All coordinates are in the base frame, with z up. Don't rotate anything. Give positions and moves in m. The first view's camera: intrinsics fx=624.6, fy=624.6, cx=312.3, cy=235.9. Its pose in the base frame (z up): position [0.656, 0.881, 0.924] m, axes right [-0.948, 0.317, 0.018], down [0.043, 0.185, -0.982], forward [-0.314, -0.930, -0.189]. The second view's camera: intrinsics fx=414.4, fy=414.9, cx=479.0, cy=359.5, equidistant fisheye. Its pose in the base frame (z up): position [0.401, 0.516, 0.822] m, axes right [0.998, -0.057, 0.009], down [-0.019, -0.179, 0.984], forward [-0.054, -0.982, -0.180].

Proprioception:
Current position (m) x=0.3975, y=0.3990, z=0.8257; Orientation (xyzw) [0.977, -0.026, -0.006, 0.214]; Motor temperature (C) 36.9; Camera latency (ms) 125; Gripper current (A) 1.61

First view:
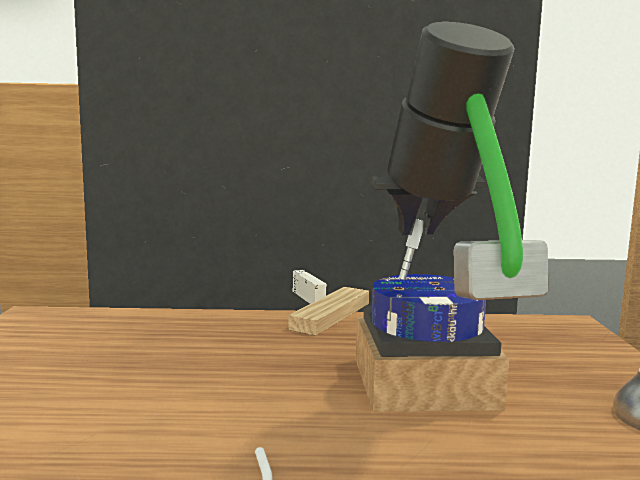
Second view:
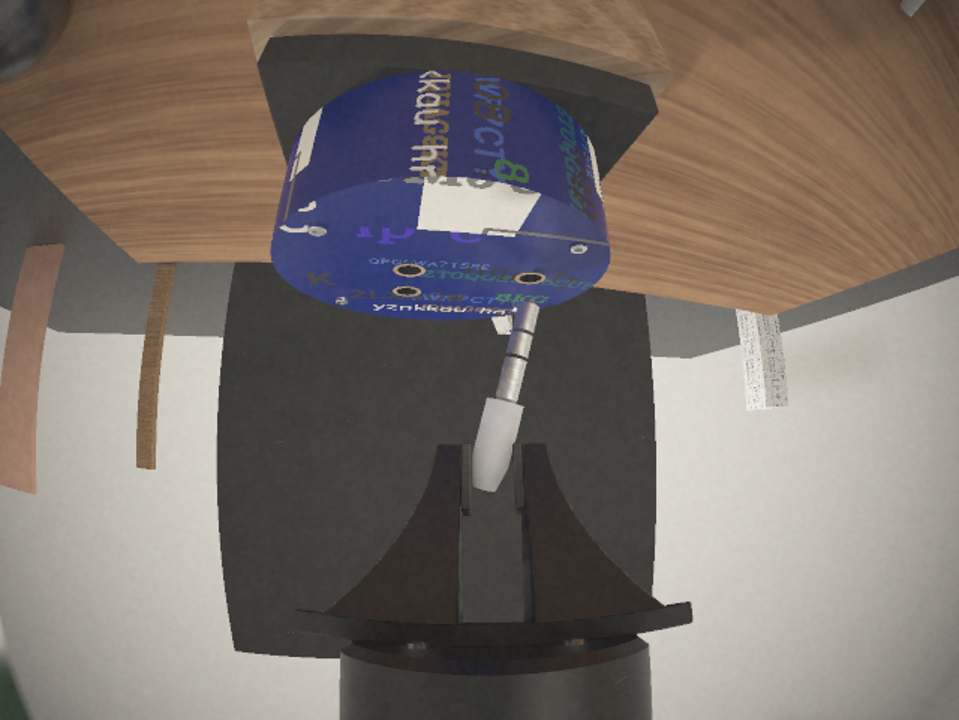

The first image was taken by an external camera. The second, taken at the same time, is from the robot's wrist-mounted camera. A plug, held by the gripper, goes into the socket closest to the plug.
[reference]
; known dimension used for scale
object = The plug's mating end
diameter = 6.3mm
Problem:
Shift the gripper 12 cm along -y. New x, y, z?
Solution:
x=0.3975, y=0.2790, z=0.8257
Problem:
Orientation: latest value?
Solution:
[0.977, -0.026, -0.006, 0.214]
